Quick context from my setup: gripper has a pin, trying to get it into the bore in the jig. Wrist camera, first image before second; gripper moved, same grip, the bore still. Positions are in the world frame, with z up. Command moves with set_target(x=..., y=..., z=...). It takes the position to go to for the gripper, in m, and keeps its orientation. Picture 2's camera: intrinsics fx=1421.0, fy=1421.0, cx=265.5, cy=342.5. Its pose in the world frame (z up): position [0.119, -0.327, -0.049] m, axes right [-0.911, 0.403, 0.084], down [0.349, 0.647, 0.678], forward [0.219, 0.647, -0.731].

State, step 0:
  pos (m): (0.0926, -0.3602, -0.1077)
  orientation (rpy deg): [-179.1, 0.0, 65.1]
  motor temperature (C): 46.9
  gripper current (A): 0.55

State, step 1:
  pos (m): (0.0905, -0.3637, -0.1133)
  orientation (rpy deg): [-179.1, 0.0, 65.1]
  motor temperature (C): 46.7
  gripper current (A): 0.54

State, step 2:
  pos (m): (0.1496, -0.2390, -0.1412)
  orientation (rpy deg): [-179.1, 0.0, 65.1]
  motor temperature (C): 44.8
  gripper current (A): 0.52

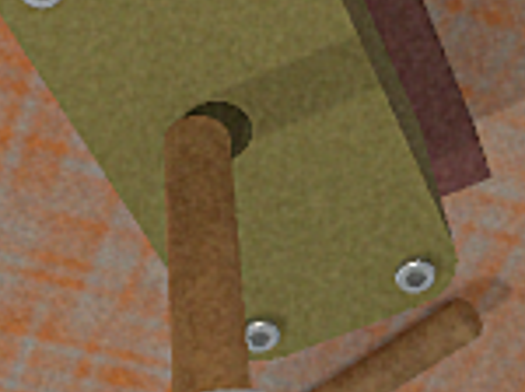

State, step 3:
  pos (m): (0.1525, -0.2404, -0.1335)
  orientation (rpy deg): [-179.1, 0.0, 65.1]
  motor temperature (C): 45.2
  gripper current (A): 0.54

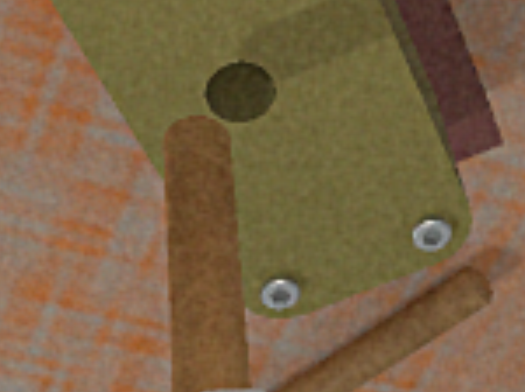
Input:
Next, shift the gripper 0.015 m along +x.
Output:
set_target(x=0.1675, y=-0.2404, z=-0.1335)
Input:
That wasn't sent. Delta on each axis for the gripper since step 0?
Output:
(0.0599, 0.1198, -0.0258)
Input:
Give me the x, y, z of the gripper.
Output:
(0.1525, -0.2404, -0.1335)
